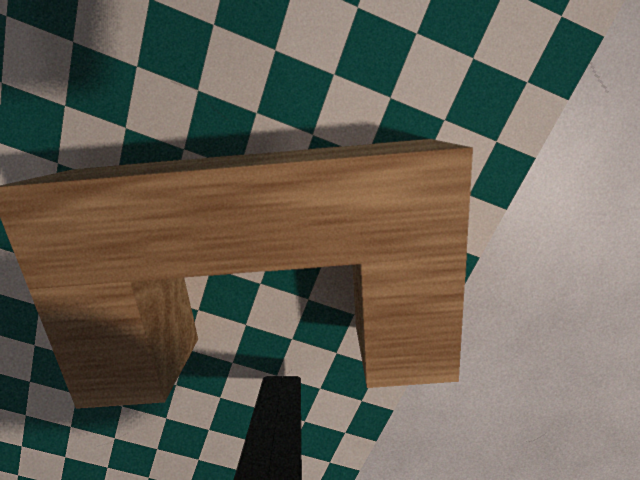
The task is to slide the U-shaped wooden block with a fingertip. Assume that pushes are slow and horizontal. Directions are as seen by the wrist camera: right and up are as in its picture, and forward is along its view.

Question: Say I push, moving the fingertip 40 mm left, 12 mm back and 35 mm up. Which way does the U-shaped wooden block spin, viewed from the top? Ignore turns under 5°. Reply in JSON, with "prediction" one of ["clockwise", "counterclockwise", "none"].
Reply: {"prediction": "clockwise"}

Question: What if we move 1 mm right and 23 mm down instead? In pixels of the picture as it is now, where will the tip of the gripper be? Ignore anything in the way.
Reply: [287, 455]
